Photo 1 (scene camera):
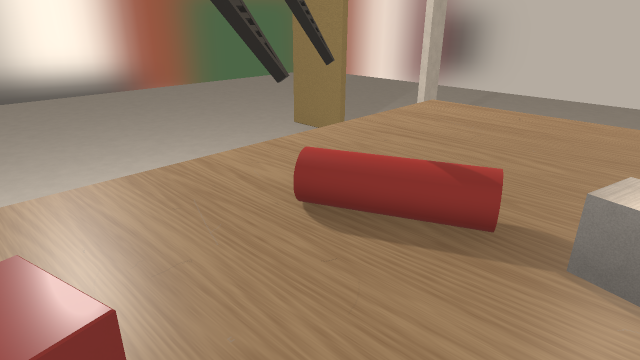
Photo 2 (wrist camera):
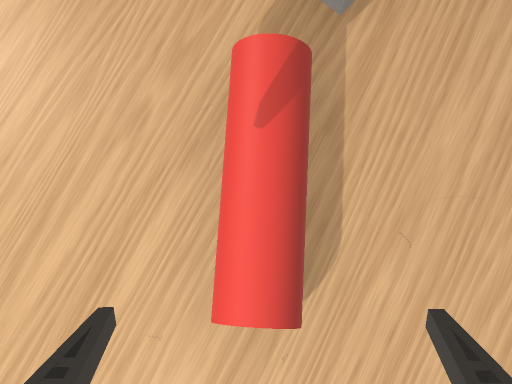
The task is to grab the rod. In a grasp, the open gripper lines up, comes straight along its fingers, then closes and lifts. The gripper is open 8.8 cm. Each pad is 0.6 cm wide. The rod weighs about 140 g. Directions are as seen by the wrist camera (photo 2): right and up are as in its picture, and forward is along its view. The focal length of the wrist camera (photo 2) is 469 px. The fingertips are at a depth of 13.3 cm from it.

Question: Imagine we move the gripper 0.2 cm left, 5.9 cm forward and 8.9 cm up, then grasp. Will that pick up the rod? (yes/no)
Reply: no

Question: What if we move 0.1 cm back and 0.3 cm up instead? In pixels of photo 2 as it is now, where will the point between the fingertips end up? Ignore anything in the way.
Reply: (269, 307)
